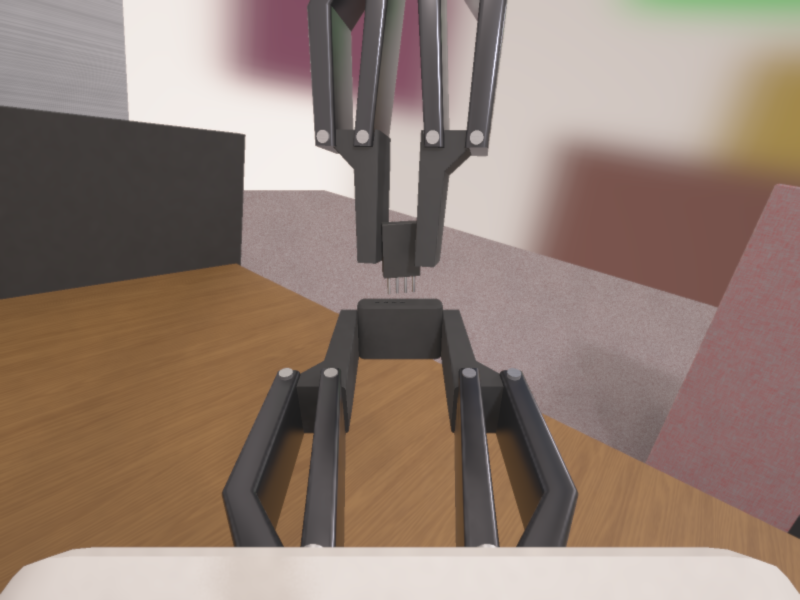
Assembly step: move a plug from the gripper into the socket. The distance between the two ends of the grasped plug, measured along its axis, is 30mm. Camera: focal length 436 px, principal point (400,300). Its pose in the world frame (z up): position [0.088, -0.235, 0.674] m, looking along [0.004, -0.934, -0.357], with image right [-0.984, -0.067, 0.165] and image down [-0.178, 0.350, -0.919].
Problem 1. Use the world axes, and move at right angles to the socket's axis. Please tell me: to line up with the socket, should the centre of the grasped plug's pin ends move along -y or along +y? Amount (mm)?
0.3 mm +y
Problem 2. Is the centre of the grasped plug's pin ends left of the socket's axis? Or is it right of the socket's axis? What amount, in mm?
4.9 mm right
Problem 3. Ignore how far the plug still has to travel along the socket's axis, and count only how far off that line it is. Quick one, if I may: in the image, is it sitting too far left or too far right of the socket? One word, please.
right
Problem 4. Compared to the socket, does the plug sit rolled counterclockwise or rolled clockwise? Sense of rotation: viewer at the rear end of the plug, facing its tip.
counterclockwise
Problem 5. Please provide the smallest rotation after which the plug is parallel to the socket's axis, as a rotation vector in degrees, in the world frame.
[3, -1, 0]
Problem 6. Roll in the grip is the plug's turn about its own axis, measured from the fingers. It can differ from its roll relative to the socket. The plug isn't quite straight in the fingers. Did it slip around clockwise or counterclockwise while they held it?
It slipped around counterclockwise, 21.8 degrees.
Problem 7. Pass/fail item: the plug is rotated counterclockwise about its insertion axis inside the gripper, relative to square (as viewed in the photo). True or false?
True
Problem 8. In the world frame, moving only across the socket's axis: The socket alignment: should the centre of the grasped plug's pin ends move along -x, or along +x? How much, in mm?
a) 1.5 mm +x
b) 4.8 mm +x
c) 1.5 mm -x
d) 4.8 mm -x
b
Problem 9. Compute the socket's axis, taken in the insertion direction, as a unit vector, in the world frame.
[-0.17, 0.00, -0.99]
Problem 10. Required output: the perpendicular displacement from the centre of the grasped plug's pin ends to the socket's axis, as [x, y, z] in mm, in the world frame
[4.8, 0.3, -0.8]
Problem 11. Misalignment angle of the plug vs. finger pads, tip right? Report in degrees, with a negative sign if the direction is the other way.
+0.8
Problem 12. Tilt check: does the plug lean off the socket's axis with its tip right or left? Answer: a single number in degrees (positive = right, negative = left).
+1.0
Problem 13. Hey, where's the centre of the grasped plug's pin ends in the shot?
(401,292)
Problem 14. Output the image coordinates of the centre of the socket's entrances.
(389,302)
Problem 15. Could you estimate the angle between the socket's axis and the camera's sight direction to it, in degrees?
69.2
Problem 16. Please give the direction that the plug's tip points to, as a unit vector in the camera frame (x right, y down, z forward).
[0.02, 0.92, 0.39]
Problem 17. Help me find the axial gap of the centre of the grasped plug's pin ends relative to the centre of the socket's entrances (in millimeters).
4.2
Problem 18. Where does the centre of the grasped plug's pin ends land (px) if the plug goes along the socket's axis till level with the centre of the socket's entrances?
(401,302)
